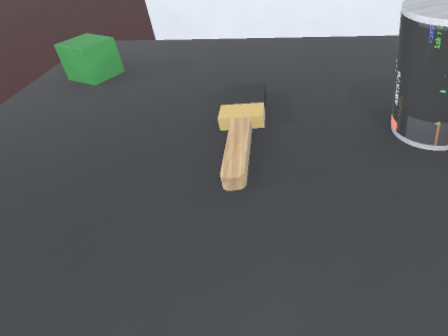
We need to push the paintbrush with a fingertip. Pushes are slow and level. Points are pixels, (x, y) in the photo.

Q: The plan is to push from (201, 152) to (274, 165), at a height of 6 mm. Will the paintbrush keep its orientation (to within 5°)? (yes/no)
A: no
